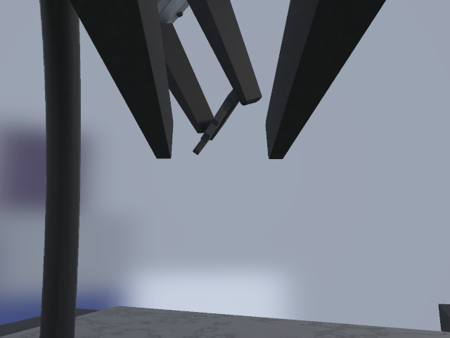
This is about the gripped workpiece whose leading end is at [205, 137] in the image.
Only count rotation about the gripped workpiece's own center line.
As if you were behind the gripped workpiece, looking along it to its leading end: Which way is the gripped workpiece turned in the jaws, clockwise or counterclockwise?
Clockwise

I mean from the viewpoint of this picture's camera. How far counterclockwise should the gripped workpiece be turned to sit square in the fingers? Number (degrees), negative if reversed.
-18

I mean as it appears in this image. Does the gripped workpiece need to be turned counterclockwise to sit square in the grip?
No

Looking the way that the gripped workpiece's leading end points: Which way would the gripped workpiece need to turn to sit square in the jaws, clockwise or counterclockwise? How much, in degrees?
18 degrees counterclockwise
